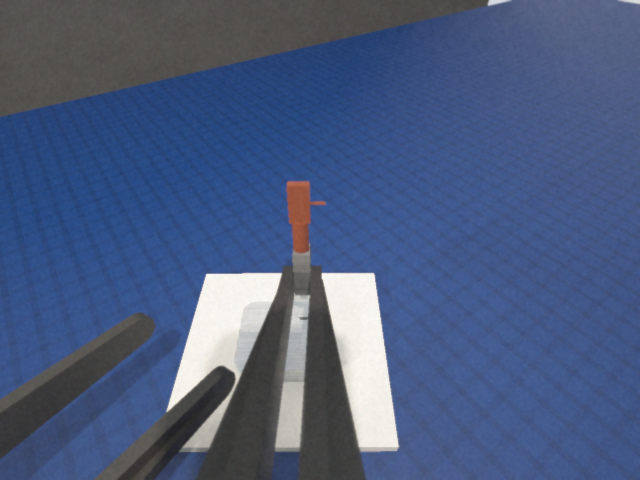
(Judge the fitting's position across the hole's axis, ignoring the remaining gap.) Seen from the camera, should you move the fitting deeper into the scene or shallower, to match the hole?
Deeper
